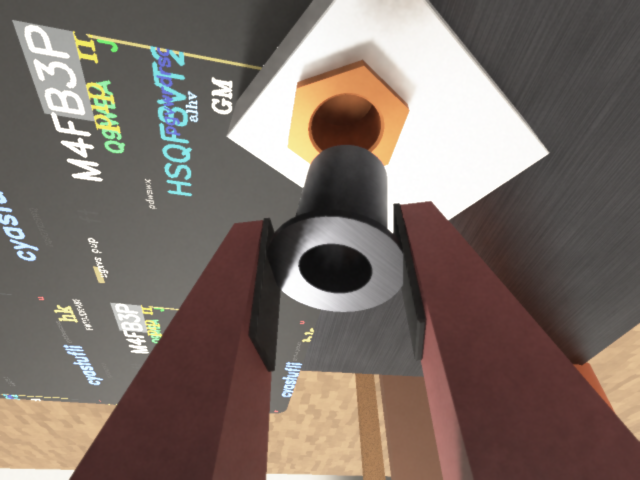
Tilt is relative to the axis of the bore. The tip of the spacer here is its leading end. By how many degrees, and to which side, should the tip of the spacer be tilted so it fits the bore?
7.6° to the left
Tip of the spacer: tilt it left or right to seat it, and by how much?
Left by 7.6°
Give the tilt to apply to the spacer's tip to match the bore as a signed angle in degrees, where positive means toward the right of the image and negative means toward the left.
-7.6°
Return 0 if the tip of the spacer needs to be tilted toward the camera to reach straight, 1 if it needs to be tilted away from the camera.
0
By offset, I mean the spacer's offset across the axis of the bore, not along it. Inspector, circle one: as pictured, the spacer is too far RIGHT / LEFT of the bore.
Left
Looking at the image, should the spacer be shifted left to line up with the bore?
No
